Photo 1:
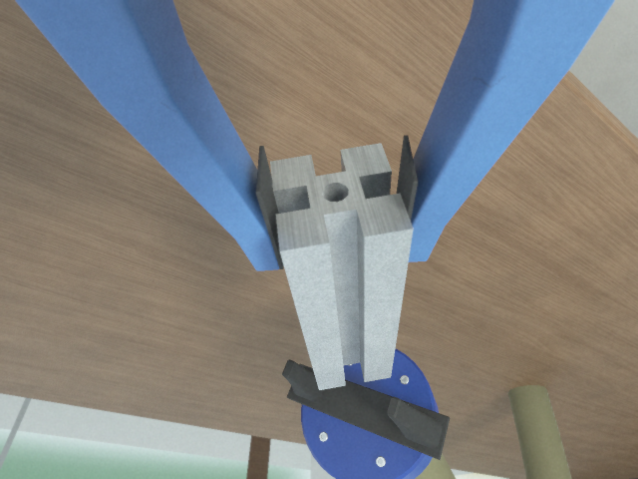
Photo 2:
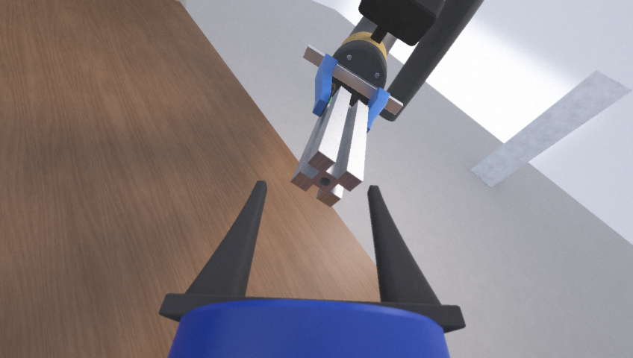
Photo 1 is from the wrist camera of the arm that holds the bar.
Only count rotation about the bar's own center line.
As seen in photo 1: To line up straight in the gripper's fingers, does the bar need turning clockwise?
Yes
